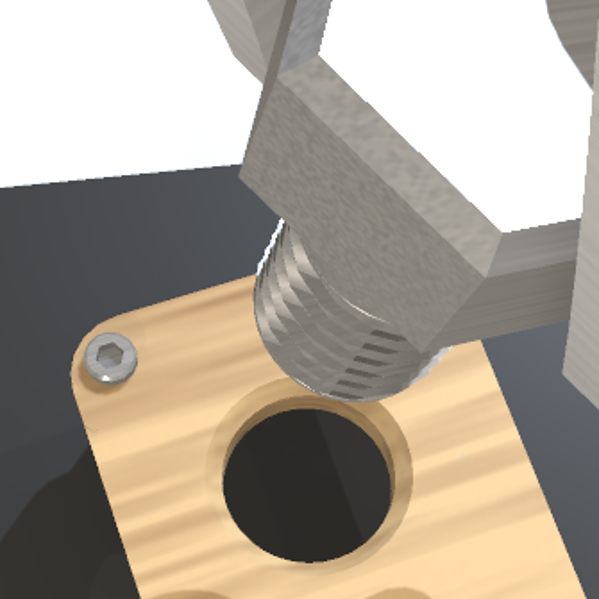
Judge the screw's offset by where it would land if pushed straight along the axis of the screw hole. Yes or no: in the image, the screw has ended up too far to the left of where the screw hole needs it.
No
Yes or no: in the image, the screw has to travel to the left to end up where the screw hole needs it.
Yes
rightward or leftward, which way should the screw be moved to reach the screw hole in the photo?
leftward
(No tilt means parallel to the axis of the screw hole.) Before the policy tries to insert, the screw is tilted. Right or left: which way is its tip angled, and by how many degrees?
Left, 10 degrees
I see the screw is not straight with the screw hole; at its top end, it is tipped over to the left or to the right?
It is tipped to the right.
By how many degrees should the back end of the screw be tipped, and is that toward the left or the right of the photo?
10°, toward the left.
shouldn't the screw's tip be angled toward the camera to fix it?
no
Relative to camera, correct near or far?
Near
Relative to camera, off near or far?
Far
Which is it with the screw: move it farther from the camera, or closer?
Move it closer to the camera, 7.1 mm.
